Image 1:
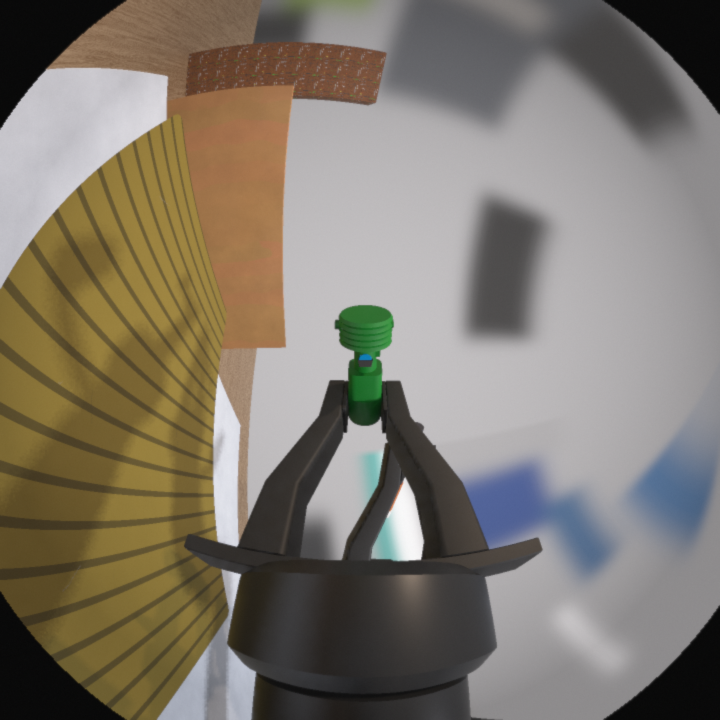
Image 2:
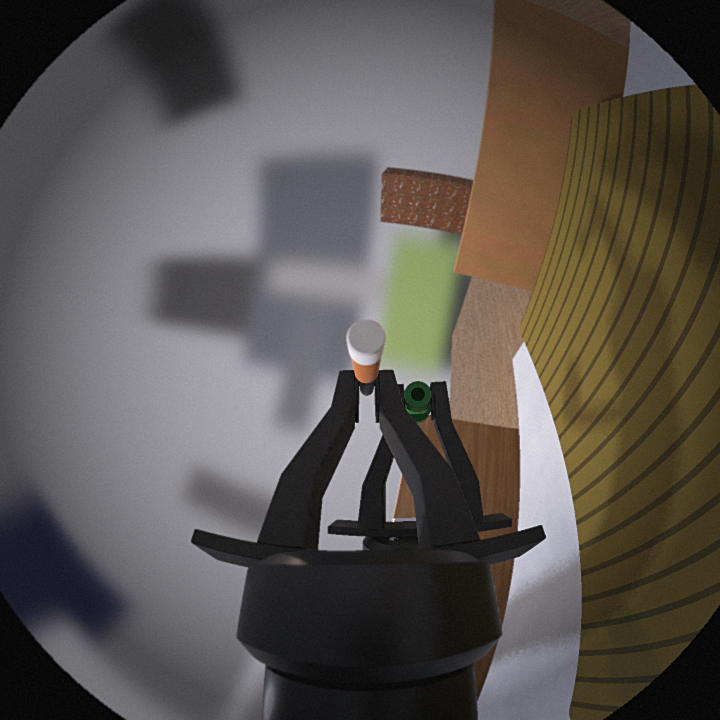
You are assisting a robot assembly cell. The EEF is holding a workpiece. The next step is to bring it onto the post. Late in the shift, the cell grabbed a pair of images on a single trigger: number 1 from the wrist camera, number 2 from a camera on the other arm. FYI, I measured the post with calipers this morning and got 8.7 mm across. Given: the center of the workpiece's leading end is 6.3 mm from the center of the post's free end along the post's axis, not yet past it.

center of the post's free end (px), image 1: [417, 426]
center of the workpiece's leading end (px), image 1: [364, 415]
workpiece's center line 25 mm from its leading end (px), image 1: [365, 379]
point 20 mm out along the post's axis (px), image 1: [426, 399]
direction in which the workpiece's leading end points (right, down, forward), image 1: [-0.01, 0.85, 0.53]
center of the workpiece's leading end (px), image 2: [417, 394]
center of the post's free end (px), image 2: [366, 388]
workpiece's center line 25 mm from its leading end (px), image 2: [417, 401]
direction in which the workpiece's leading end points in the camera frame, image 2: [-0.17, -0.35, -0.92]
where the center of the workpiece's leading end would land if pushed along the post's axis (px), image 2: [419, 393]
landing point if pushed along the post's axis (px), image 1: [362, 423]
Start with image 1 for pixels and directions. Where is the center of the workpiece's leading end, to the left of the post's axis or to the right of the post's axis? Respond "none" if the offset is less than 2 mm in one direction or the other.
left
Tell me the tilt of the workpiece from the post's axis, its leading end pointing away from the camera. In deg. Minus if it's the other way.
9
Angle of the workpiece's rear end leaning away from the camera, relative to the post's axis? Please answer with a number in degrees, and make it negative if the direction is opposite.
-9
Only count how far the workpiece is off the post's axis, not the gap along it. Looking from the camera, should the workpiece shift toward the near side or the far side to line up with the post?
Far side
